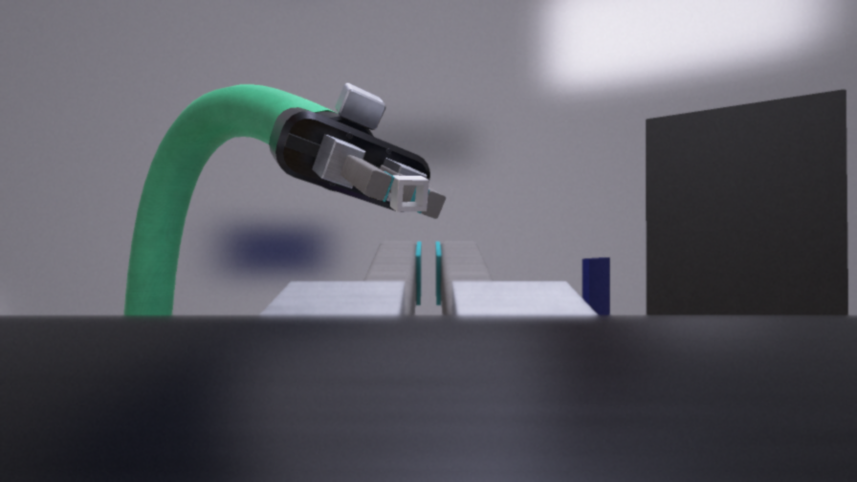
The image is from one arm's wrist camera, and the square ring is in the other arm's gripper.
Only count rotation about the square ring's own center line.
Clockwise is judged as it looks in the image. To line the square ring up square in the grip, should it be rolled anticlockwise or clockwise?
Clockwise

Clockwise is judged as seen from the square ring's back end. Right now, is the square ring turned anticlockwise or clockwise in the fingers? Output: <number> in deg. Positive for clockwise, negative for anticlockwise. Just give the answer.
18.6

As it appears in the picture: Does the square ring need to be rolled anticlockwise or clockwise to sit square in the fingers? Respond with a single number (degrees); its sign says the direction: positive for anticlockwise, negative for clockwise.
-18.6
